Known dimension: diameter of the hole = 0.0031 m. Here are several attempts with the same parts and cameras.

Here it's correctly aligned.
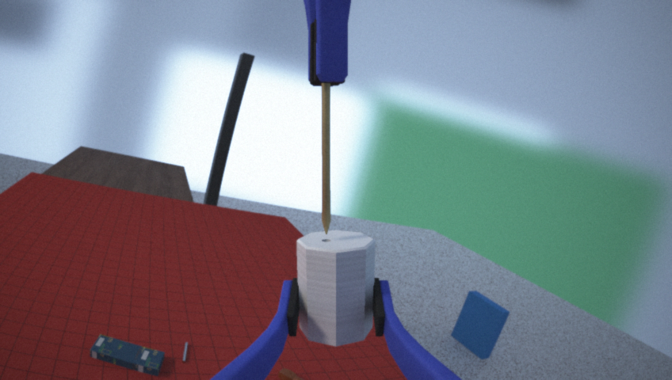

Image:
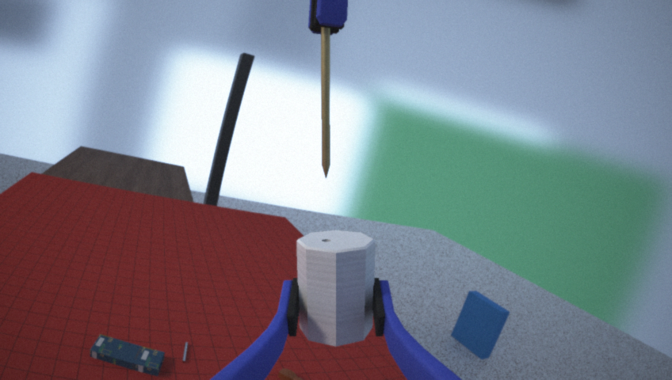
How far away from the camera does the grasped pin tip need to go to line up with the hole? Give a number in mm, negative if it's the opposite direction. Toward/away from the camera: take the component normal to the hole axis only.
0.1
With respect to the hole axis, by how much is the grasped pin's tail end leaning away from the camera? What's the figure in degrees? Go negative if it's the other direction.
0.8
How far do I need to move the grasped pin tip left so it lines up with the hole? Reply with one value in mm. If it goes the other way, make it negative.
0.0
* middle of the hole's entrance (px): (326, 240)
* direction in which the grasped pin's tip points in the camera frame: [0.00, 0.99, 0.12]
